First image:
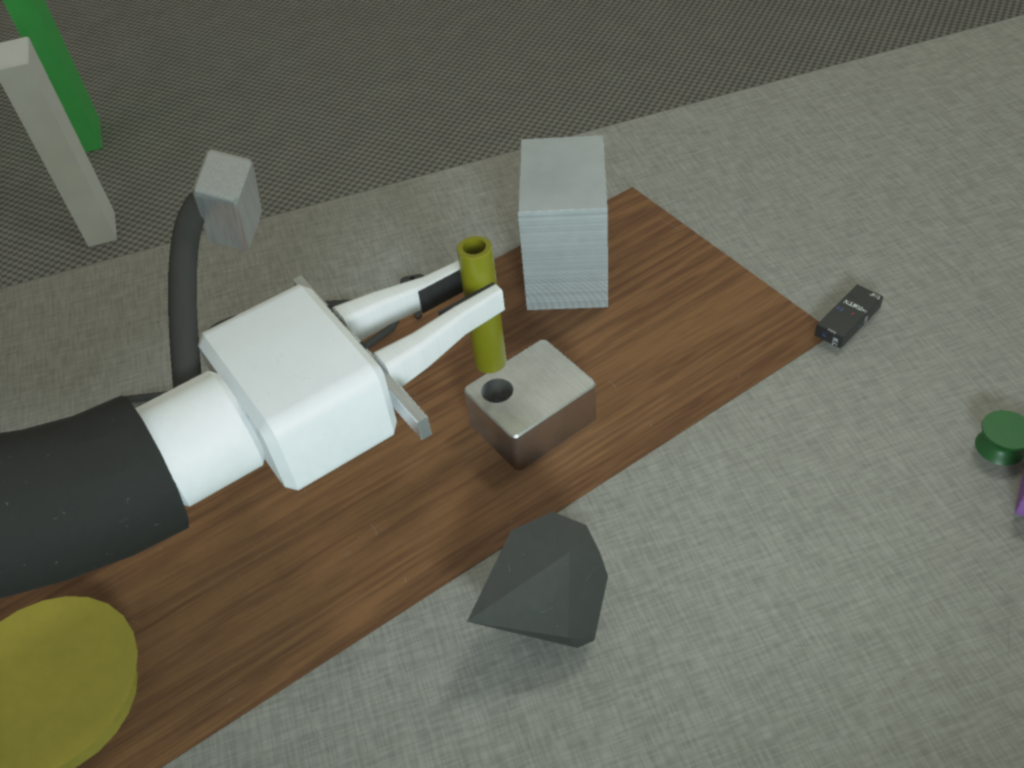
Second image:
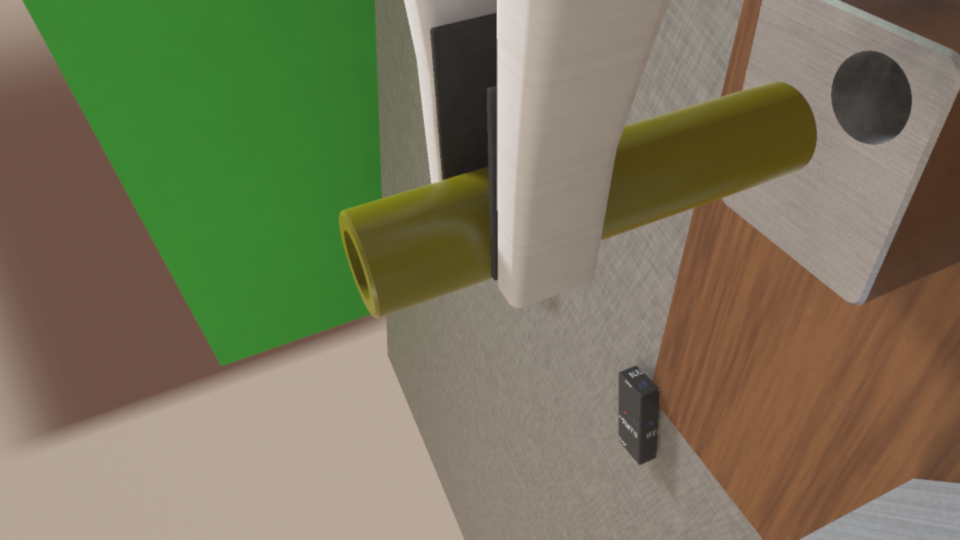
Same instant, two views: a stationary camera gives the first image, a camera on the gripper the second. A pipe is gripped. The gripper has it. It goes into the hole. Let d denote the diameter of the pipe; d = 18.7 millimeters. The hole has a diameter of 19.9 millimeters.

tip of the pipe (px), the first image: (490, 361)
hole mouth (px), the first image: (497, 390)
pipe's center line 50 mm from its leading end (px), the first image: (481, 300)
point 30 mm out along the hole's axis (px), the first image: (492, 356)
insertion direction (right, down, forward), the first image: [0.08, 0.65, 0.75]
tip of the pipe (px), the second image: (779, 128)
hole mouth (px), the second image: (869, 98)
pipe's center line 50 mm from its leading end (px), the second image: (560, 199)
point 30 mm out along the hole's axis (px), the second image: (756, 135)
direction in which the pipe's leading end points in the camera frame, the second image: [0.91, -0.31, 0.28]
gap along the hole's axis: 25.4 mm
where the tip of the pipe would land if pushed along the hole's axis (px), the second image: (875, 97)
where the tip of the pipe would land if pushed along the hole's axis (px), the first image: (494, 390)

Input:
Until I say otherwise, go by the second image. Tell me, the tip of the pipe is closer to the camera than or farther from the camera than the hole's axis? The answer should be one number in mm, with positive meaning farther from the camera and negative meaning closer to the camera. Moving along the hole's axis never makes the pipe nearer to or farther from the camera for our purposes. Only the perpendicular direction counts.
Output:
-1.6

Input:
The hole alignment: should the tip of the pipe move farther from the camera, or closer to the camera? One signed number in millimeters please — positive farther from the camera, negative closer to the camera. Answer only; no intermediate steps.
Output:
1.6
